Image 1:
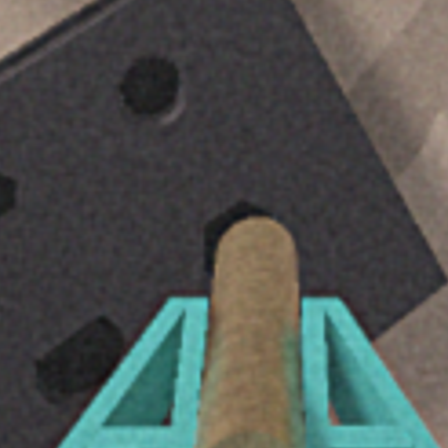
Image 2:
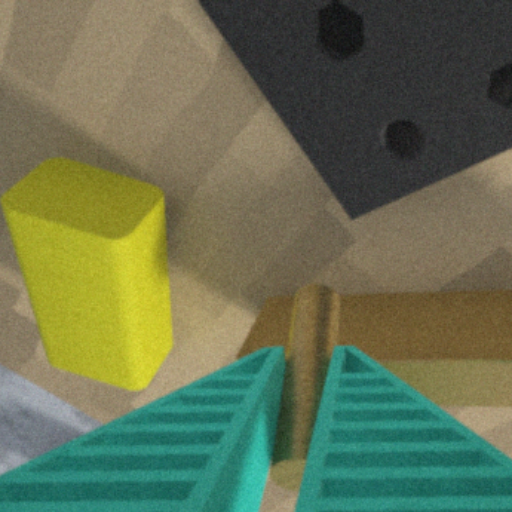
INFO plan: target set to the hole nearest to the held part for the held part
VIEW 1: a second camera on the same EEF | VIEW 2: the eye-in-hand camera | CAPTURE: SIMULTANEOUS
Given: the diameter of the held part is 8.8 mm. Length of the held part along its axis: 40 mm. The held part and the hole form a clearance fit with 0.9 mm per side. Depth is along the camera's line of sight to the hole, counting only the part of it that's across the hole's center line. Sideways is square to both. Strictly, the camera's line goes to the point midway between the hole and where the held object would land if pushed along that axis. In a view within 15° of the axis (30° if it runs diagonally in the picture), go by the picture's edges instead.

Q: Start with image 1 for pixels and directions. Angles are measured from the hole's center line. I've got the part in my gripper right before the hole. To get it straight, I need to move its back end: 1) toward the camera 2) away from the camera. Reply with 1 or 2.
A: 2

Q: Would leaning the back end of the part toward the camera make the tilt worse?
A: Yes

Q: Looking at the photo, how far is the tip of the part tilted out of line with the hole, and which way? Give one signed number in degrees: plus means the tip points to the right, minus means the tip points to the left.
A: 11°

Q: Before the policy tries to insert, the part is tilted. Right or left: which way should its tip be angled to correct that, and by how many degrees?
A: Left, 11 degrees

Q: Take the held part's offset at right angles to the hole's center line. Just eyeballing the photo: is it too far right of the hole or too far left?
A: It's too far right.

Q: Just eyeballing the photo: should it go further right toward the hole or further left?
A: It should go further left.

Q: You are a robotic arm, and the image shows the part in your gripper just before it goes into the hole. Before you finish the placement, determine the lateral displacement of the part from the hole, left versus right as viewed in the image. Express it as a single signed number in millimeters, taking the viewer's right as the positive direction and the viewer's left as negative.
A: +3.7 mm
